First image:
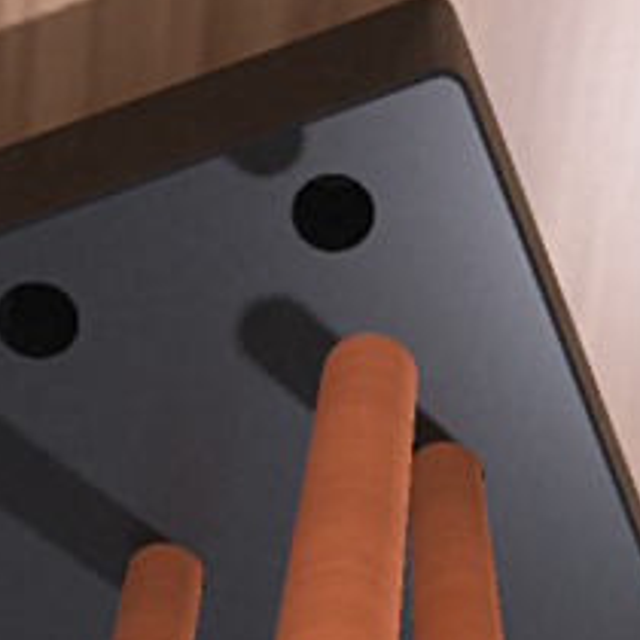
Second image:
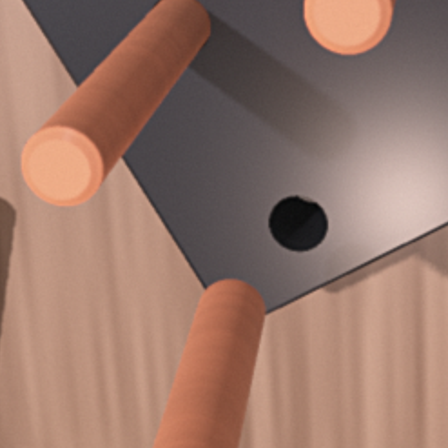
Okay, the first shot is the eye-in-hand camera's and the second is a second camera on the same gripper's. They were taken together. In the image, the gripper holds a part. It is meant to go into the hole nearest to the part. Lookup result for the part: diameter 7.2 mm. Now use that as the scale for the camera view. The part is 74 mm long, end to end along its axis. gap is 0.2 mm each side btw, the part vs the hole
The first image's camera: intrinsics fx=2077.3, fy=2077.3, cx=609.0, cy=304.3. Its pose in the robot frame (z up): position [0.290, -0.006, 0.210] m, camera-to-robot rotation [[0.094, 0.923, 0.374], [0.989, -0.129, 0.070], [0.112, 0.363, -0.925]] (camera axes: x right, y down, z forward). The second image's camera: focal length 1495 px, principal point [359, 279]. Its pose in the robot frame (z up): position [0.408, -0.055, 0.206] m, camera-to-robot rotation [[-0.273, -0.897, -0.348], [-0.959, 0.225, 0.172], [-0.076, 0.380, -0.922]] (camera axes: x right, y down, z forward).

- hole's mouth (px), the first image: [333, 213]
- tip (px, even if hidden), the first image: [370, 371]
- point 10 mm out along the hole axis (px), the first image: [332, 250]
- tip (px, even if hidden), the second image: [232, 307]
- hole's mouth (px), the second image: [298, 223]
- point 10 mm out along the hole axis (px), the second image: [288, 252]
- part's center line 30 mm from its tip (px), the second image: [198, 439]
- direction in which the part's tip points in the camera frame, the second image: [0.02, -0.37, 0.93]
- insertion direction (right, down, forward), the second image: [0.08, -0.38, 0.92]
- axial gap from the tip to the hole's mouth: 31.0 mm
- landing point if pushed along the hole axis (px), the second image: [270, 209]
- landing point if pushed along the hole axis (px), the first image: [368, 237]
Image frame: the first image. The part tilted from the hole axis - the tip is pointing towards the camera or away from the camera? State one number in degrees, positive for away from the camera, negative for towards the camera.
-0.4
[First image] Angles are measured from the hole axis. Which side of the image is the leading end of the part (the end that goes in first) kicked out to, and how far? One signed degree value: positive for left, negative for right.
-3.2°
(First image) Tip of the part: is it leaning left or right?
Right.
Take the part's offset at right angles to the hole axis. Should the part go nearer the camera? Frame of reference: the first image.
Yes
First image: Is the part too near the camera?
No
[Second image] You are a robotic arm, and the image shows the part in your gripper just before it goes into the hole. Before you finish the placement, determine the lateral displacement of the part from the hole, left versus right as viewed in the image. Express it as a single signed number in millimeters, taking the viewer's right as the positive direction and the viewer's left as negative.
-3.9 mm
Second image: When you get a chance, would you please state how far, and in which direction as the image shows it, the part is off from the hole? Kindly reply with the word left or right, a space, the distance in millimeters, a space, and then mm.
left 3.9 mm
